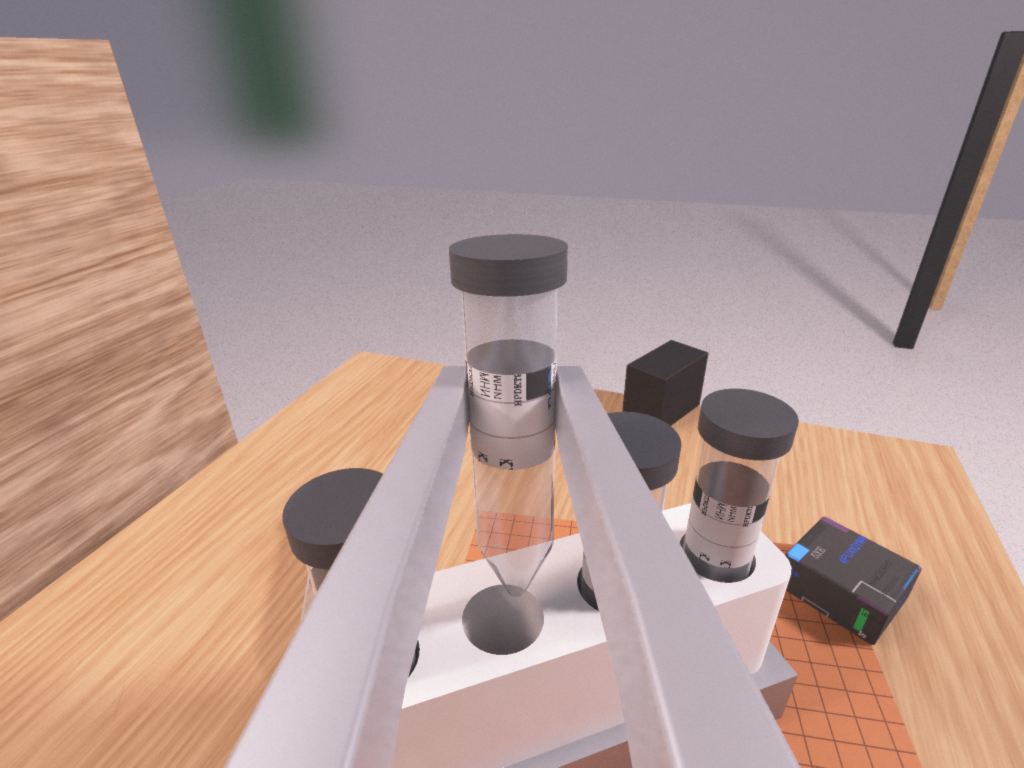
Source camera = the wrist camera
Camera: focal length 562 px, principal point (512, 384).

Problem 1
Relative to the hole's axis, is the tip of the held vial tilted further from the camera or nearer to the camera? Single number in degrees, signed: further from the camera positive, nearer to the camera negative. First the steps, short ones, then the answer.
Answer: If it were straight, the held vial would be seen about 40° from end-on
It's seen about 44° from end-on
Its rear end leans 44 - 40 = 4° further from the camera, so its tip points nearer to the camera
Answer: -4
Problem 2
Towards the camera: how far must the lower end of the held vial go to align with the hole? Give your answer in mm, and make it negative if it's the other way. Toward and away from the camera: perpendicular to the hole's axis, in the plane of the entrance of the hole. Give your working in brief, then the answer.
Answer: Tip at (516, 590), hole at (503, 617)
Gap along the axis ≈ 9.1 mm
Pushed straight in, it lands at (517, 607)
Its miss has a component of 9.5 px further from the camera
Scale that way ≈ 2.4 px/mm
Offset = 9.5 / 2.4 = 4.0 mm
Answer: +4.0
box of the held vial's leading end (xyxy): [507, 583, 525, 597]
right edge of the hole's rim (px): (543, 615)
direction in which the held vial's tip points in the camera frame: [0.02, 0.90, 0.44]
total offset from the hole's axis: 6.4 mm
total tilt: 4°
